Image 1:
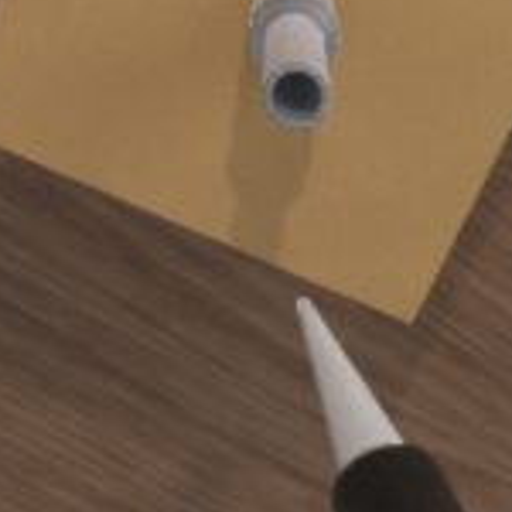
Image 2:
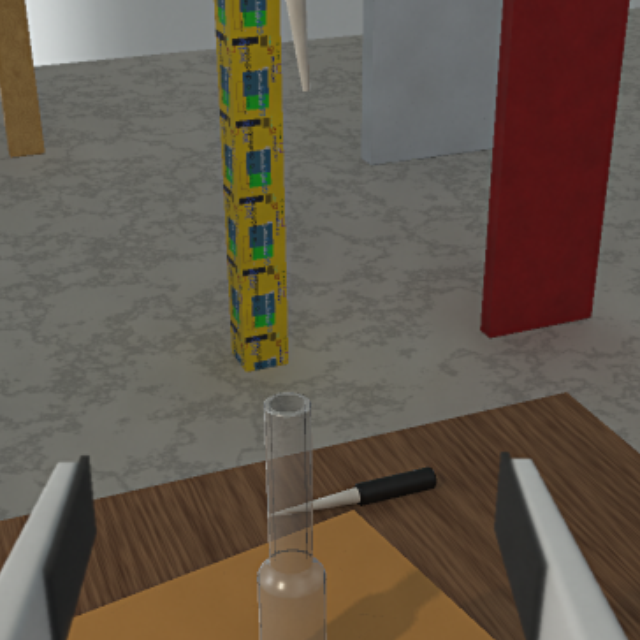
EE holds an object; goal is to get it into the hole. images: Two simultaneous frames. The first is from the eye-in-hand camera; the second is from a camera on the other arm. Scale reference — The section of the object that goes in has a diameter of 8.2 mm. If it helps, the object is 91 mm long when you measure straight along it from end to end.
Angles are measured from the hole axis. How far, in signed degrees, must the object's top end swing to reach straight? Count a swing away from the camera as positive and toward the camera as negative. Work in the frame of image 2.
-8°

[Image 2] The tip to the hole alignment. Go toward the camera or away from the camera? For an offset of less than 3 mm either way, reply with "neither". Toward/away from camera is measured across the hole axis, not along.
Toward

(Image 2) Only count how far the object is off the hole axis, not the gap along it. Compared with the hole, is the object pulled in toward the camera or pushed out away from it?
Pushed out

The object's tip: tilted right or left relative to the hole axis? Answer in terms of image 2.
Right

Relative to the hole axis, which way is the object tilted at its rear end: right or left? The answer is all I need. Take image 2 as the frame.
Left

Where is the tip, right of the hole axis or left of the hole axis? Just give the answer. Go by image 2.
Right

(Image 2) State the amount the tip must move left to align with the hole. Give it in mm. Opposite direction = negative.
5.8
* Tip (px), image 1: [302, 303]
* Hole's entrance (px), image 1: [296, 96]
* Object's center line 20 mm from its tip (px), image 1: [333, 370]
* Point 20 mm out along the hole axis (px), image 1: [298, 124]
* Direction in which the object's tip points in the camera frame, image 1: [-0.30, -0.50, 0.81]
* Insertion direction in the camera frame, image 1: [-0.15, -0.47, 0.87]
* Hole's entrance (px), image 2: [287, 403]
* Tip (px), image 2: [306, 90]
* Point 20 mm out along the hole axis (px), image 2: [285, 331]
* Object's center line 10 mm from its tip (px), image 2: [301, 44]
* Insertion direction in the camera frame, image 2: [0.01, 0.88, 0.47]
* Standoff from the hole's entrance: 75.8 mm
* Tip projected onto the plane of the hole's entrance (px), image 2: [310, 386]
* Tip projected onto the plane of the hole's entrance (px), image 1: [296, 152]
